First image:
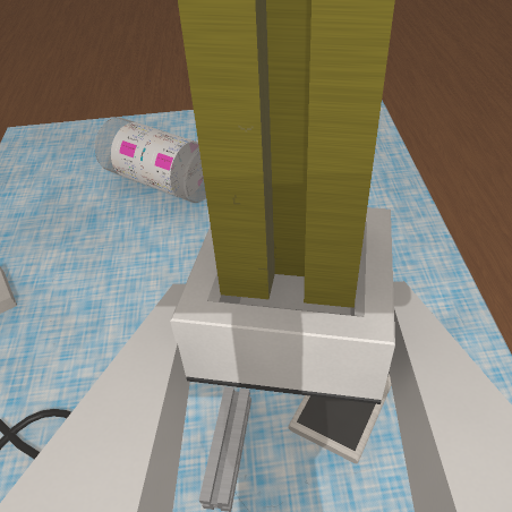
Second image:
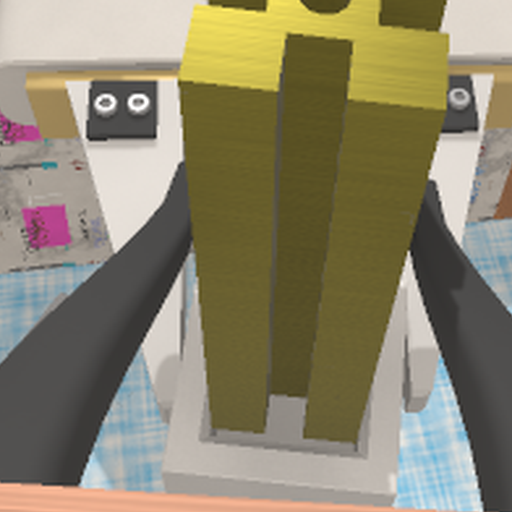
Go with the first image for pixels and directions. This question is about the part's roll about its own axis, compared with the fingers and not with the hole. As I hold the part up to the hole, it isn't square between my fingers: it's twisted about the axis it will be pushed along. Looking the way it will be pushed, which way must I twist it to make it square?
Counterclockwise
